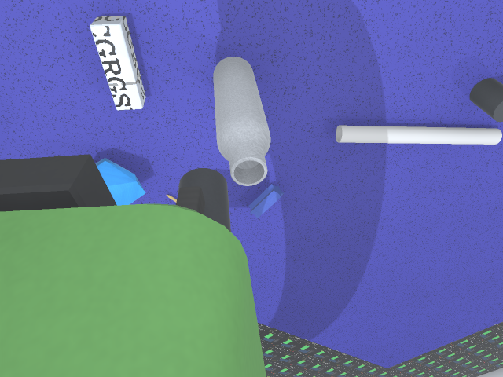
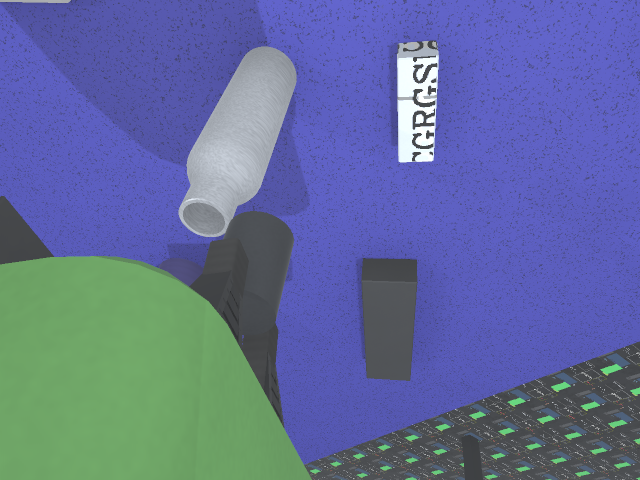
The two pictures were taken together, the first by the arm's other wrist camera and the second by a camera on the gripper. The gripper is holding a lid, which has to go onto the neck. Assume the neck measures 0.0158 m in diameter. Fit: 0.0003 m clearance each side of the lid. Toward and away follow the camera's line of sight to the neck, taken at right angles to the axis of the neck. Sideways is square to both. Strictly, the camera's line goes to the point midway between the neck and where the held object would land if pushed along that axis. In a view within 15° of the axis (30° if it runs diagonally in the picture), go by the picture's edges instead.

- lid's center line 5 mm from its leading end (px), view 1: (203, 194)
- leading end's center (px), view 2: (260, 235)
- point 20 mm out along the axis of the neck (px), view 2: (182, 268)
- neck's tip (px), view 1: (249, 172)
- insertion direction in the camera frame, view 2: [0.12, -0.70, 0.70]
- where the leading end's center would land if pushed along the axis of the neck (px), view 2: (265, 219)
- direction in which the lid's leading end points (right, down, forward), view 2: [0.12, -0.70, 0.70]
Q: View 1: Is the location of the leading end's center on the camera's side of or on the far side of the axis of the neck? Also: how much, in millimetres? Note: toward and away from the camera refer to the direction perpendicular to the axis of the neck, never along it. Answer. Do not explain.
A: camera's side, 1 mm
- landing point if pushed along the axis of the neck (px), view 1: (203, 175)
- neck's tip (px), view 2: (203, 219)
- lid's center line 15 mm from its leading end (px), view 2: (248, 275)
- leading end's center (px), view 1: (203, 186)
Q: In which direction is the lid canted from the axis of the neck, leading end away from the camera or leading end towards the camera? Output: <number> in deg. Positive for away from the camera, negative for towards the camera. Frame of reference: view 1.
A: 0.0
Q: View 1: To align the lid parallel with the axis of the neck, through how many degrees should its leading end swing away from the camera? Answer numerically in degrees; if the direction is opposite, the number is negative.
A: 0.0
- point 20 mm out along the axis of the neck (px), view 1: (254, 205)
